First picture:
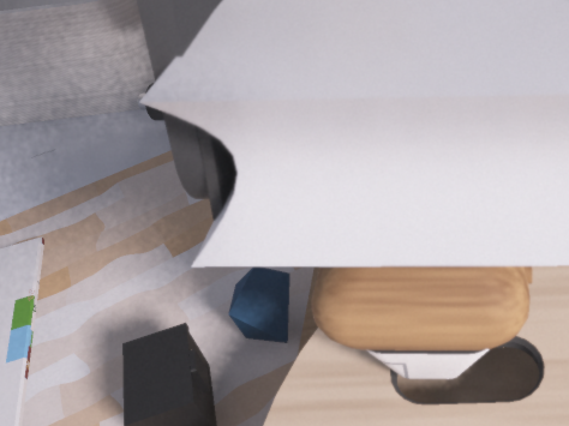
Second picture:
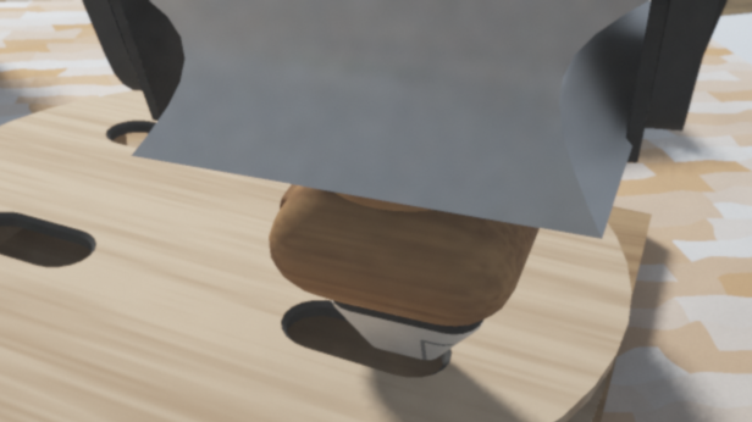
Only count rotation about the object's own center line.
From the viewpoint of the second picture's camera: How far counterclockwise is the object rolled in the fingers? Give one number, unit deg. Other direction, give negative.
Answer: -2.9

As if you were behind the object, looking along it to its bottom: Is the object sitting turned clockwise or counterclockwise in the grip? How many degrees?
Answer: 2.9° clockwise

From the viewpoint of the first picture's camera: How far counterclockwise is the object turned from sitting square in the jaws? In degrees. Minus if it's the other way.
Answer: -2.9
